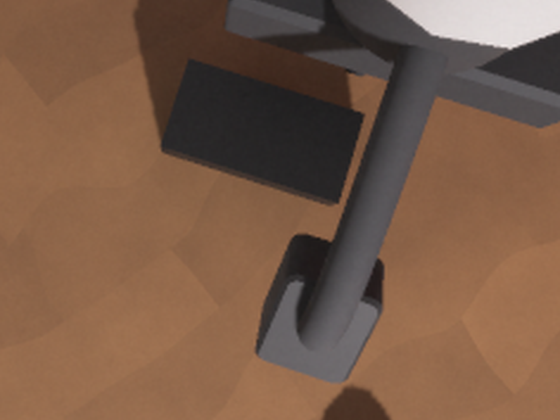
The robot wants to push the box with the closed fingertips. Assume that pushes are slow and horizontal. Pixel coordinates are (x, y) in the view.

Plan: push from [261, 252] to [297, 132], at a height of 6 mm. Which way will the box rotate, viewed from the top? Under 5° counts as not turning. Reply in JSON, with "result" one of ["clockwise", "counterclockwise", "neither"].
{"result": "counterclockwise"}

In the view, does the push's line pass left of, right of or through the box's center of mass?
Right of it

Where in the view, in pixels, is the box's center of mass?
[260, 133]

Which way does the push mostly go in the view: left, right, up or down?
up
